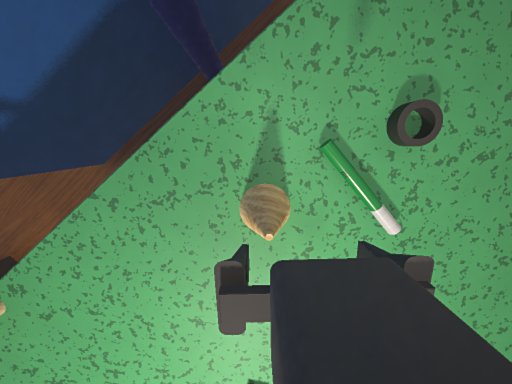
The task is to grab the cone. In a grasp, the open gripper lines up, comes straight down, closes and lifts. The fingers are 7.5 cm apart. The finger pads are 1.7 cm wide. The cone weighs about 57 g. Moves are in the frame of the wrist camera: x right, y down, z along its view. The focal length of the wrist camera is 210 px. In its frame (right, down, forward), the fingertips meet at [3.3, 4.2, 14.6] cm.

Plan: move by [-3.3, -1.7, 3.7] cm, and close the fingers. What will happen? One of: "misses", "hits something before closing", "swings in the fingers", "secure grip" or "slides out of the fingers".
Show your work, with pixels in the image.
Open fingertips: [212, 221] and [298, 219]
Their height above the table: 7.8 cm
Way in: clear.
Between the pads: nothing. They close 0.2 cm to the side of it.
Answer: misses
